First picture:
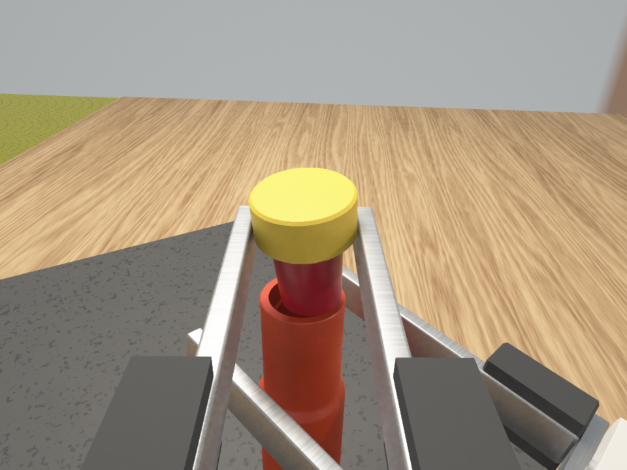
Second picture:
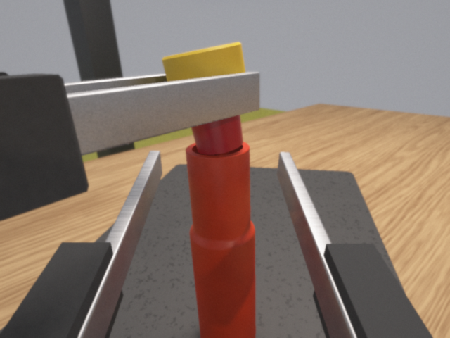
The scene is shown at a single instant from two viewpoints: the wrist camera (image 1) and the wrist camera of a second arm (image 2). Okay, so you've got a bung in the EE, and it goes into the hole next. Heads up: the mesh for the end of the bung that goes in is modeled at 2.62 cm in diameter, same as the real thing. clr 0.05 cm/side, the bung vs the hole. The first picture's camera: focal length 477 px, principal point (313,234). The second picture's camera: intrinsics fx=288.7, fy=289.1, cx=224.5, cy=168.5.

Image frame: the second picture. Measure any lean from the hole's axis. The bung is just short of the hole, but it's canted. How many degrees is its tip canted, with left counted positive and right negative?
-8°
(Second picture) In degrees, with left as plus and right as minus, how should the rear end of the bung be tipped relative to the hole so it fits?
-8°
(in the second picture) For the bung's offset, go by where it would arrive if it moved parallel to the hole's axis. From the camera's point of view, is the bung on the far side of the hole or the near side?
The near side
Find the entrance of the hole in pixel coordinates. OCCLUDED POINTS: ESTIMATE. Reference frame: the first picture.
(302,295)
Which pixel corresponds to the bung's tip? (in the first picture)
(311,293)
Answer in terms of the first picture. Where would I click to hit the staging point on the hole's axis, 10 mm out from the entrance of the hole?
(302,275)
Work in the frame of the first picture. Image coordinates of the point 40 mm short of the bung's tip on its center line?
(304,208)
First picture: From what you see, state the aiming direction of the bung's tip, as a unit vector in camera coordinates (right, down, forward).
[0.06, 0.81, 0.59]
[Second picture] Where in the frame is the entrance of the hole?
(217,147)
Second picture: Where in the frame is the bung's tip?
(220,145)
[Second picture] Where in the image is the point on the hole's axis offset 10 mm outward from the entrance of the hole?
(216,128)
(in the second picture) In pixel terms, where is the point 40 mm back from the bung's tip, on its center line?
(204,64)
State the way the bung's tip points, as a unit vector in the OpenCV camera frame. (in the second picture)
[0.18, 0.90, 0.39]
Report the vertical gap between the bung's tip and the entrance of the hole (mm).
1.8 mm
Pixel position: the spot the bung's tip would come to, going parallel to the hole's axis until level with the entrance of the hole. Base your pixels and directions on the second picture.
(220,148)
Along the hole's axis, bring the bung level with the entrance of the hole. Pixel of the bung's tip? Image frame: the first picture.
(311,297)
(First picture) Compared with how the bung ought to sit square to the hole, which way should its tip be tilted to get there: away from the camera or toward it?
Toward it
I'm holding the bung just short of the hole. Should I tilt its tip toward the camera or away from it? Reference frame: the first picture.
Toward the camera.
